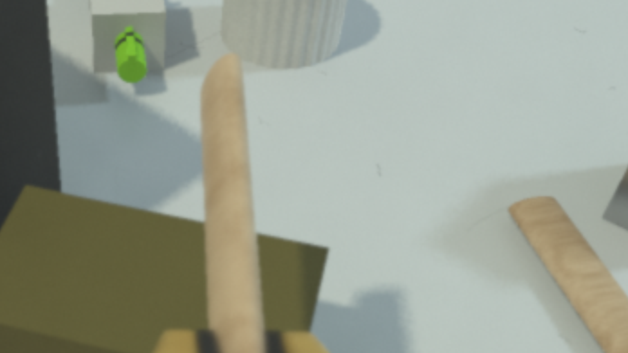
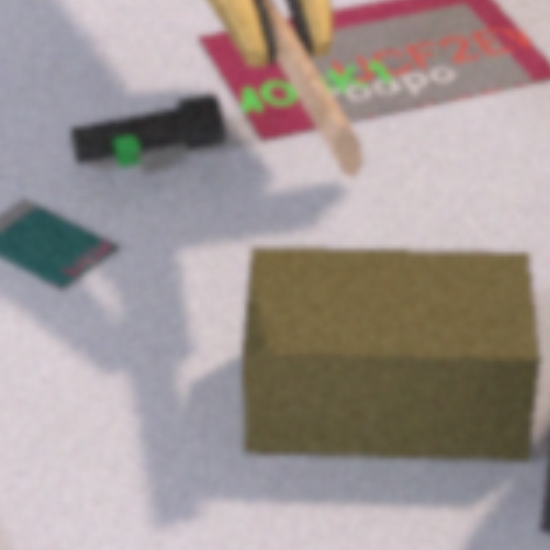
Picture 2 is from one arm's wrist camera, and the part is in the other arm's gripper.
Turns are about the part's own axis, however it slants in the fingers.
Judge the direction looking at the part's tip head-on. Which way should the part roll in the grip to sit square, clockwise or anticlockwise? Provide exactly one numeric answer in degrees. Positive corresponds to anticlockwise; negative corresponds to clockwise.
-12
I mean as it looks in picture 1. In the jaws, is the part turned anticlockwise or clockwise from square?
clockwise
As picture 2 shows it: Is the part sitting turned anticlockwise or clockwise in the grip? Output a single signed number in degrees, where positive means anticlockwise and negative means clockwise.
12
